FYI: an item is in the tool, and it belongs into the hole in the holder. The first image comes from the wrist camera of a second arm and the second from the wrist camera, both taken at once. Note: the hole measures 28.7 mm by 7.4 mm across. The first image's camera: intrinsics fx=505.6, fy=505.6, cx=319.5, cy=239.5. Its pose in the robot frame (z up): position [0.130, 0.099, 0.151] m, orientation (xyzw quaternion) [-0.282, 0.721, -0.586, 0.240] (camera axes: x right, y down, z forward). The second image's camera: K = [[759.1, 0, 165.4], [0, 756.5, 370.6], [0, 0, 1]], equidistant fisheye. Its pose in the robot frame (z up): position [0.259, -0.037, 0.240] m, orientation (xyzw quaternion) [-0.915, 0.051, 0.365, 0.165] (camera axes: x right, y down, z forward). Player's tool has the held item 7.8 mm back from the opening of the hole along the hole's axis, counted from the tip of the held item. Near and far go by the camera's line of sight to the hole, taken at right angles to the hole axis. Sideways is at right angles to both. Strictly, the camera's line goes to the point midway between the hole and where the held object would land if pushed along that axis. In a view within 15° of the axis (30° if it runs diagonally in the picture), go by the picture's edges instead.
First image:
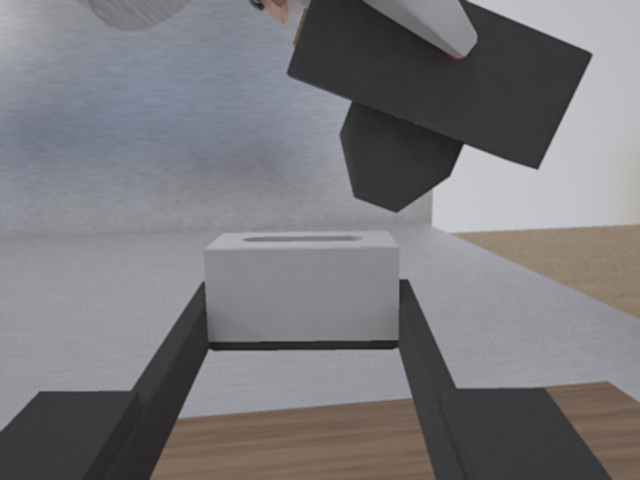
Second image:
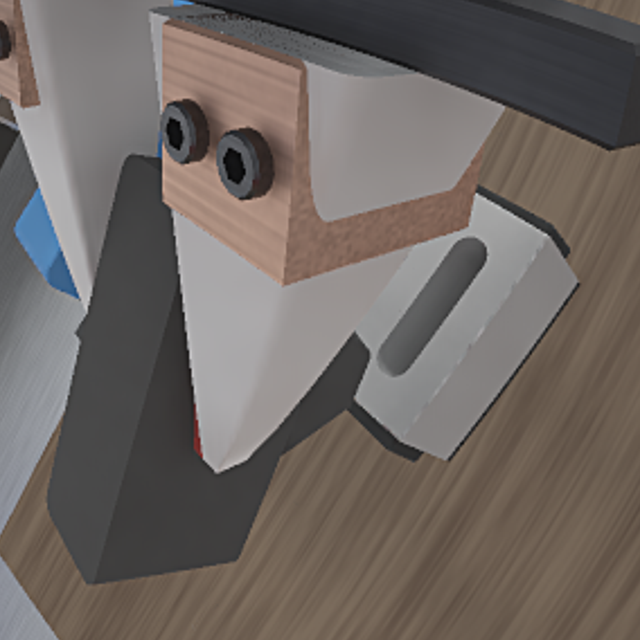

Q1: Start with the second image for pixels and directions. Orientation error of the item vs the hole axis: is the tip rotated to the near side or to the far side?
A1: near side
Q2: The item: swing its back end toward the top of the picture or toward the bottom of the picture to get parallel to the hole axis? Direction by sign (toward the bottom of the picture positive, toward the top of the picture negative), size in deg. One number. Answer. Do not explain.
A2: -21
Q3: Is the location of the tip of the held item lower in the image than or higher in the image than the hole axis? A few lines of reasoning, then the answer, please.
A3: Tip at (356, 378), hole at (431, 306)
Gap along the axis ≈ 7.8 mm
Pushed straight in, it lands at (377, 389)
Its miss has a component of 99.4 px toward the bottom of the picture
Scale that way ≈ 5.79 px/mm
Offset = 99.4 / 5.79 = 17.2 mm
Answer: lower
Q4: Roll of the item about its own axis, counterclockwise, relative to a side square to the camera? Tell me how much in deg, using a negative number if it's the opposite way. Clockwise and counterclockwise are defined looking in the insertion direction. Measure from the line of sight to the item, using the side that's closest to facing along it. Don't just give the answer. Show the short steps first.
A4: Across its tip, its midline runs from (344, 406) to (368, 349)
Square to the camera, that would run from (356, 412) to (355, 344)
So it's rolled about 32° clockwise
Answer: -32
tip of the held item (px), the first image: (375, 204)
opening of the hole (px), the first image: (303, 238)
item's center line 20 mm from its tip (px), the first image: (408, 123)
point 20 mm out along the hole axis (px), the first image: (301, 153)
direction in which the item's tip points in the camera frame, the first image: [-0.35, 0.91, 0.24]
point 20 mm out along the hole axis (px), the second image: (378, 264)
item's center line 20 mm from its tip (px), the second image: (260, 380)
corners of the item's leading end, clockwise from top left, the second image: (363, 345), (372, 353), (349, 410), (340, 402)
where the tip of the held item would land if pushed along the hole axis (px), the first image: (375, 237)
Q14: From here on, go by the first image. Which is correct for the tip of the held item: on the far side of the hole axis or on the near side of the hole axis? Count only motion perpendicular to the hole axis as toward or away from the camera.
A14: far side
